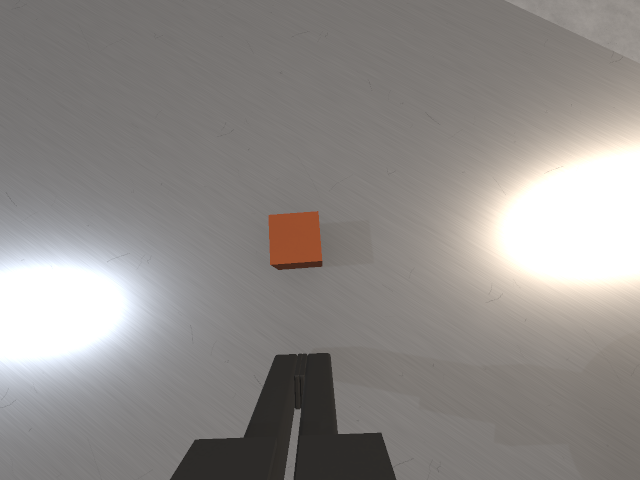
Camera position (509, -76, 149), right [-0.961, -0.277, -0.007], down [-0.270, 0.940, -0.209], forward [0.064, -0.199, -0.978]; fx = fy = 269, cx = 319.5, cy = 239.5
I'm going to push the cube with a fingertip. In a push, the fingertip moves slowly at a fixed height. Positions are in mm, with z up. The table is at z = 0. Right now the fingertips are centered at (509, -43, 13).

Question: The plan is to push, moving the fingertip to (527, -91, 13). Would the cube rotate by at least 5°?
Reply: No
